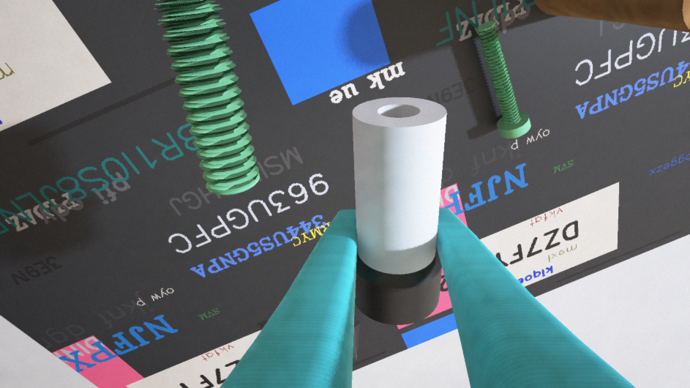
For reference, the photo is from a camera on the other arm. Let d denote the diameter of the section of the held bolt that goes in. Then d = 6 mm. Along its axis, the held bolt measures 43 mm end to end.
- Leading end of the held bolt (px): (234, 183)
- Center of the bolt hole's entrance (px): (398, 110)
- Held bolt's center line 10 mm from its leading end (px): (211, 94)
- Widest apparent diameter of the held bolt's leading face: 53 px
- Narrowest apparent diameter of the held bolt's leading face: 22 px
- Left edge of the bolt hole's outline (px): (377, 111)
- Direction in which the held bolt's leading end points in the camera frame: [0.09, 0.87, 0.48]
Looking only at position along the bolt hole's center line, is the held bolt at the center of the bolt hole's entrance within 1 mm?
Yes
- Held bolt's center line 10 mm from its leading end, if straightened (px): (216, 94)
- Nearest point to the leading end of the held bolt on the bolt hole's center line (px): (398, 109)
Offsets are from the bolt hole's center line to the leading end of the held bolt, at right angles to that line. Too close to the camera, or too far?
Too close.
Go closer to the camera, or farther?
Farther.
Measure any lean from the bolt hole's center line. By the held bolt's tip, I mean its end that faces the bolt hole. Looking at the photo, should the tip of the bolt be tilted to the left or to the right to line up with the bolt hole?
To the left.
